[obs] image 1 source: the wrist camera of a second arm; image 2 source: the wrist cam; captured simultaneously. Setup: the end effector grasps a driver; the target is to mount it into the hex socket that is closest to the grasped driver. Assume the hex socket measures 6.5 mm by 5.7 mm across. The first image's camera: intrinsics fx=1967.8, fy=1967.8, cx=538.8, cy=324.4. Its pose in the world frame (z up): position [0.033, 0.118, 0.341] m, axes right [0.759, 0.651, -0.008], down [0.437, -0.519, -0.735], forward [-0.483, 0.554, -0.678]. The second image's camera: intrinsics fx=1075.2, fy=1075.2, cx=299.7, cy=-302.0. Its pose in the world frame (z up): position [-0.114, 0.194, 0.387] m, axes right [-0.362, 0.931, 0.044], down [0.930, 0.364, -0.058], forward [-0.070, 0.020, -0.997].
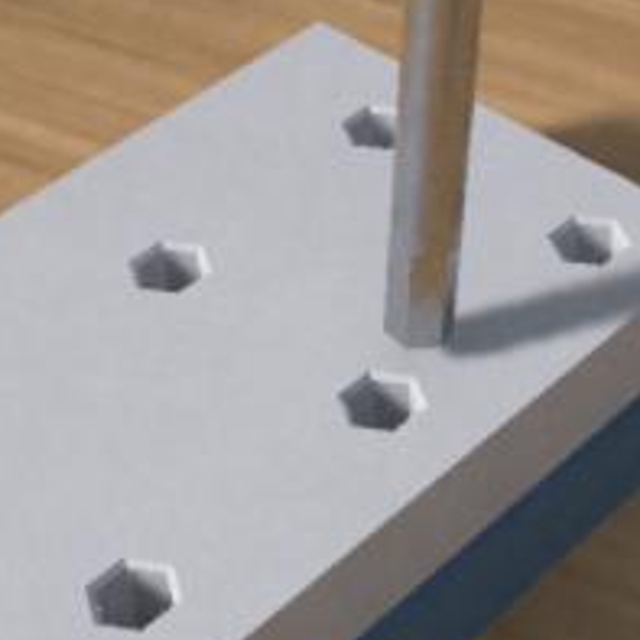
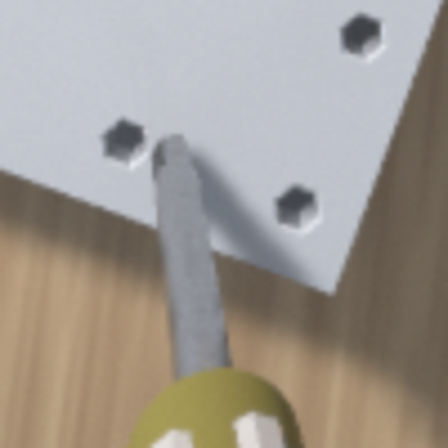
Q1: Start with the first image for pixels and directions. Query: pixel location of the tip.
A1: (418, 332)
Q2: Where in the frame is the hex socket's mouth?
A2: (382, 400)
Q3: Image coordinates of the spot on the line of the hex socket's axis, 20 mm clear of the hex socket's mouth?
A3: (366, 216)
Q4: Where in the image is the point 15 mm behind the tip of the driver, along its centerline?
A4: (429, 185)
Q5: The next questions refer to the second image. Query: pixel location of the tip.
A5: (171, 152)
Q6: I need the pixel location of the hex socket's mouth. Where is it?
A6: (125, 144)
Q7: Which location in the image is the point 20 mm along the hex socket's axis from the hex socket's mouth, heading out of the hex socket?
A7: (107, 199)
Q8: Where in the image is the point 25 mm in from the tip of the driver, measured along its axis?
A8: (183, 238)
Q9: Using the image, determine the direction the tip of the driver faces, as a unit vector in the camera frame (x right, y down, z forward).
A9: [-0.18, -0.01, 0.98]
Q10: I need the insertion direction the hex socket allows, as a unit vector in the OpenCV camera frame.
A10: [-0.04, 0.06, 1.00]
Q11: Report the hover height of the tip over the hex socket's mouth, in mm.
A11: 1.9
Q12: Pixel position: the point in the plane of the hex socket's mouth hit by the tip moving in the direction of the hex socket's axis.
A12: (172, 147)
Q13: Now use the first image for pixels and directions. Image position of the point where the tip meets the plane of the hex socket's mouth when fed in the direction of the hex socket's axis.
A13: (419, 349)
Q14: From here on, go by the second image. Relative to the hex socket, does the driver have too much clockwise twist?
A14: No.
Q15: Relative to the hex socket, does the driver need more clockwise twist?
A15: Yes.
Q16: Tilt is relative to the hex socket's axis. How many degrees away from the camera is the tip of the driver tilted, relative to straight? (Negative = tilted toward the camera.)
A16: -2°
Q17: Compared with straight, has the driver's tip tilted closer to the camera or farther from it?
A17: Closer to the camera.
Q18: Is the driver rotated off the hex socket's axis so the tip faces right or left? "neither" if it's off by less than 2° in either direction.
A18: left
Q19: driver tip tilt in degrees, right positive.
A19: -8
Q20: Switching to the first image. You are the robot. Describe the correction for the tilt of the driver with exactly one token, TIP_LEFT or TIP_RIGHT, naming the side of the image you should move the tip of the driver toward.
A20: TIP_RIGHT
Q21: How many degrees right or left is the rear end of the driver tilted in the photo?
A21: 7° right.
